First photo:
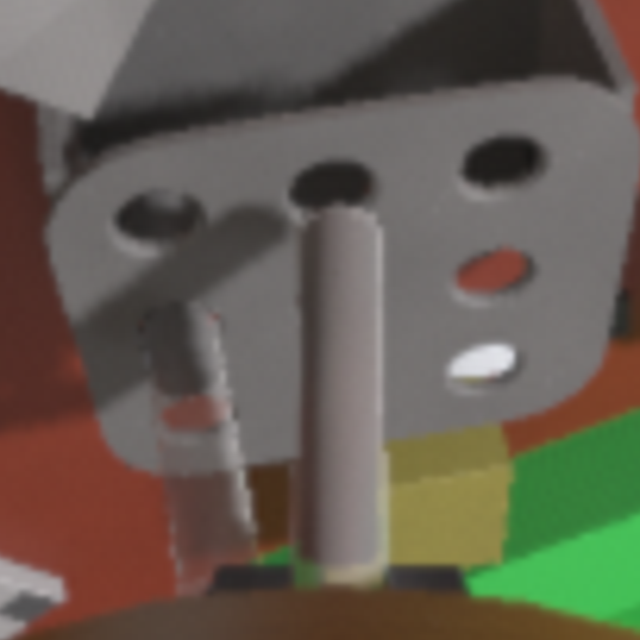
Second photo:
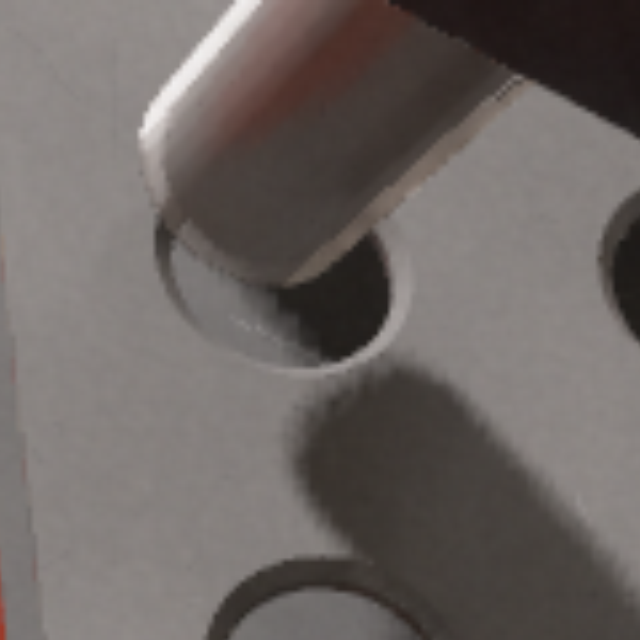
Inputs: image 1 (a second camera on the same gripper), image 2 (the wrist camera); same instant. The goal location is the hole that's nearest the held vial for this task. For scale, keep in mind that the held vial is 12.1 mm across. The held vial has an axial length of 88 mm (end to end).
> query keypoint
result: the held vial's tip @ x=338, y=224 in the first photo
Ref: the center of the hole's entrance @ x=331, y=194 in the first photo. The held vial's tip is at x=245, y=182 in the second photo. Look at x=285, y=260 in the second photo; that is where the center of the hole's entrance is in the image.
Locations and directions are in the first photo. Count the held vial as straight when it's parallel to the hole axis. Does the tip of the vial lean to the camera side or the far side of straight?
It leans to the camera side, by 11°.

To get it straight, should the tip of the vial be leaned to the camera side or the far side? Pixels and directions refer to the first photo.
Lean it 11° to the far side.

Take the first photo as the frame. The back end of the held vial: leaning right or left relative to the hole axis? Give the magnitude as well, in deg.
left, 13°

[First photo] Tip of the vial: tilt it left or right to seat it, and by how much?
Left by 13°

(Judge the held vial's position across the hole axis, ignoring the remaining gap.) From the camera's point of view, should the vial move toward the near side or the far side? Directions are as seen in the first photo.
Toward the far side.

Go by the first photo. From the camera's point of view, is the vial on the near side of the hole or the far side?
The near side.
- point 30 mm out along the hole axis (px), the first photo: x=372, y=351
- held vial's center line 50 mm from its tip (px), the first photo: x=338, y=561
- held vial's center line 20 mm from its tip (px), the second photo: x=375, y=48
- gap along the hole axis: 8.9 mm
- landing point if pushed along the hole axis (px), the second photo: x=232, y=265
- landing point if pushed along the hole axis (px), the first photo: x=327, y=180

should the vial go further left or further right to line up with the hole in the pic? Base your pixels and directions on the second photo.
further right

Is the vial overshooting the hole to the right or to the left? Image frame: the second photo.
left

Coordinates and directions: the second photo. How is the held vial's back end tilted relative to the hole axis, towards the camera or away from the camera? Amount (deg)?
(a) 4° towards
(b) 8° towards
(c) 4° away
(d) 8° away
b

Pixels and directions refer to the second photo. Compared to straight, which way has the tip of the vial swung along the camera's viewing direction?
Away from the camera
